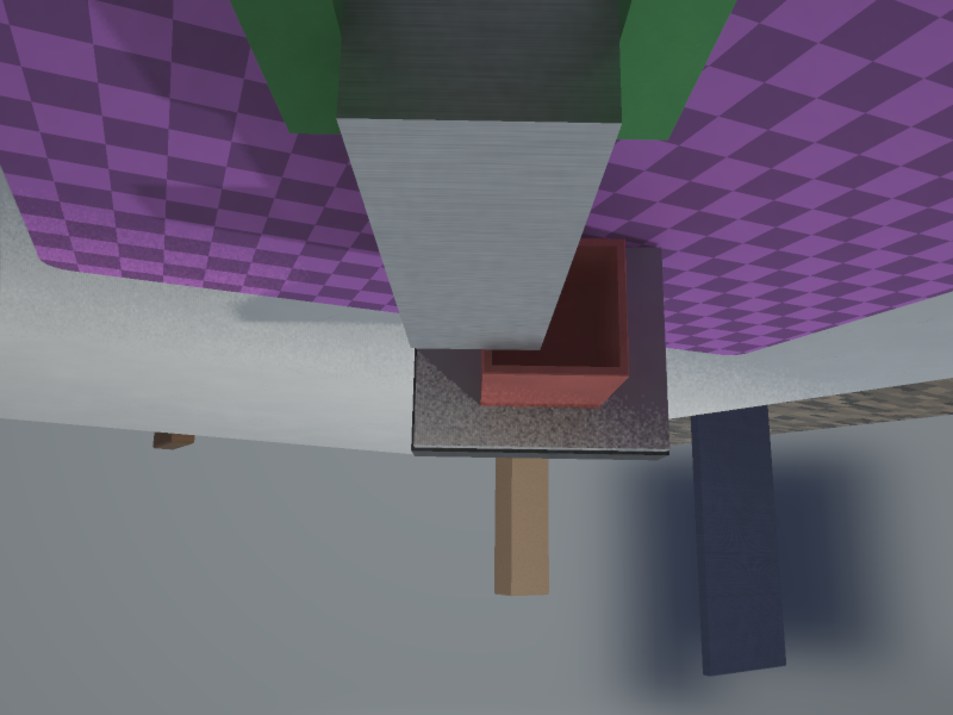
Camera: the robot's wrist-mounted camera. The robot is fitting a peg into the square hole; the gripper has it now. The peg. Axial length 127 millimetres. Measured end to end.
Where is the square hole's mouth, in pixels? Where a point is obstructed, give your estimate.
(555,304)
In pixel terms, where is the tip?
(476,287)
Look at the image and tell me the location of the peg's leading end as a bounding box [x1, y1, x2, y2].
[410, 227, 539, 350]
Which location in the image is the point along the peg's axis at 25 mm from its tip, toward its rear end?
(476,258)
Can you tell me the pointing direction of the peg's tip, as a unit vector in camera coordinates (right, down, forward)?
[-0.01, 0.23, 0.97]
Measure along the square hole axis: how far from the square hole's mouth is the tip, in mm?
3.1 mm
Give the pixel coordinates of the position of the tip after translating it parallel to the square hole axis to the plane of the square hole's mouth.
(476,291)
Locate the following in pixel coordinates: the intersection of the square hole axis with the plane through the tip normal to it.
(556,301)
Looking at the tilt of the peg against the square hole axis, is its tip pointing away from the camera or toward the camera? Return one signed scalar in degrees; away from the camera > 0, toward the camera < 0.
0.0
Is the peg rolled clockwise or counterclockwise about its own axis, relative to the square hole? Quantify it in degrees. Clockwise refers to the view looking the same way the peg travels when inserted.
0.0 deg
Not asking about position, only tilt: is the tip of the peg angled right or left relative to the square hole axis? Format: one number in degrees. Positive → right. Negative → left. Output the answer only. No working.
0.0
